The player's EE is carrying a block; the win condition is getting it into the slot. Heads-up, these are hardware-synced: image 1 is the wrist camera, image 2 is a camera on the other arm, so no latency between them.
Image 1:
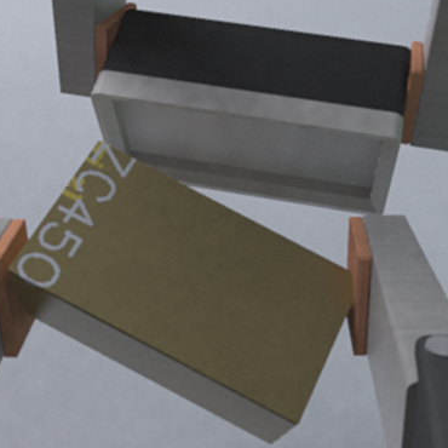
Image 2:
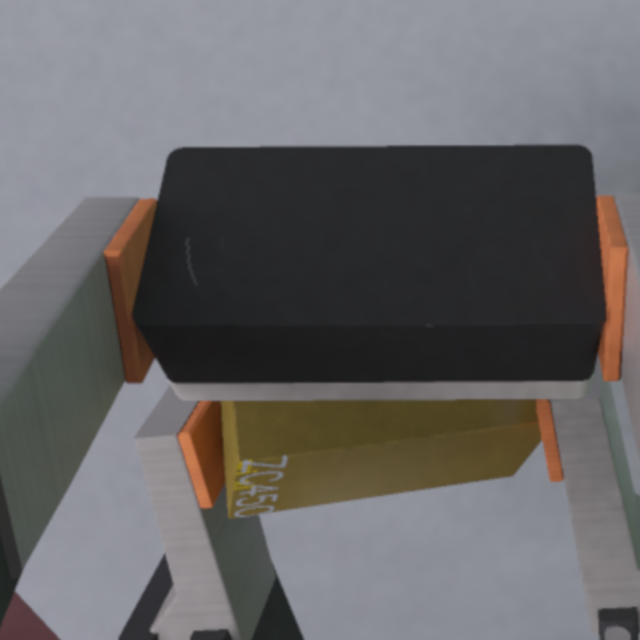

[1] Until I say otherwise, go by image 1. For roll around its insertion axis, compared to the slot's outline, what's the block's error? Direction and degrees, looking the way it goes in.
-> Clockwise 12°
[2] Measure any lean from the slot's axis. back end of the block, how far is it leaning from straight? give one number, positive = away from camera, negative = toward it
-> +3°
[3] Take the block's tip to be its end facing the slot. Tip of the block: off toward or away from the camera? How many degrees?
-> Toward, 3°
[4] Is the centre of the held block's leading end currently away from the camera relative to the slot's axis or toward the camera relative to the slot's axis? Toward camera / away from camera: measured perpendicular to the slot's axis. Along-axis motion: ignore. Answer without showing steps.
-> toward
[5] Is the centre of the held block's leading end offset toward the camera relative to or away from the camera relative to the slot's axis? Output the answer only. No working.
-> toward
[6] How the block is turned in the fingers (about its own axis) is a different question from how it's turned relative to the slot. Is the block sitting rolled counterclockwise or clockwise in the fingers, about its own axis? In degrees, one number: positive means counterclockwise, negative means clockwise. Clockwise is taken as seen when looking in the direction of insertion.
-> -12
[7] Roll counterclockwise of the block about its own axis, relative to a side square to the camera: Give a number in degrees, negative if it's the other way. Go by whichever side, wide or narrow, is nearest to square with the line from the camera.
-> +4
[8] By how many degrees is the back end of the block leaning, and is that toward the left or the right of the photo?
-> 14°, toward the left.
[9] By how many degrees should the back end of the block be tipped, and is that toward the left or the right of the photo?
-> 14°, toward the right.
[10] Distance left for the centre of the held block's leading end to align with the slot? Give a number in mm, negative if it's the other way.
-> -1
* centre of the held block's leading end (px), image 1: [222, 230]
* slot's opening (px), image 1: [243, 158]
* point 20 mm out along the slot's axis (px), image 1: [222, 239]
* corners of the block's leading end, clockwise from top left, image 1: [99, 139], [363, 276], [332, 312], [99, 190]
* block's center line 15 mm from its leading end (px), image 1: [186, 294]
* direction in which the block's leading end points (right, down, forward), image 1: [0.43, -0.78, 0.46]
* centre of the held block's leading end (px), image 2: [394, 380]
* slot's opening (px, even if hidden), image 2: [387, 311]
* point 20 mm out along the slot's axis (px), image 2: [395, 366]
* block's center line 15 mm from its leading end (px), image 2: [380, 413]
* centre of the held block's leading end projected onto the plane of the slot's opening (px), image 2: [386, 327]
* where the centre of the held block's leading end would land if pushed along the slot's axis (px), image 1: [242, 150]
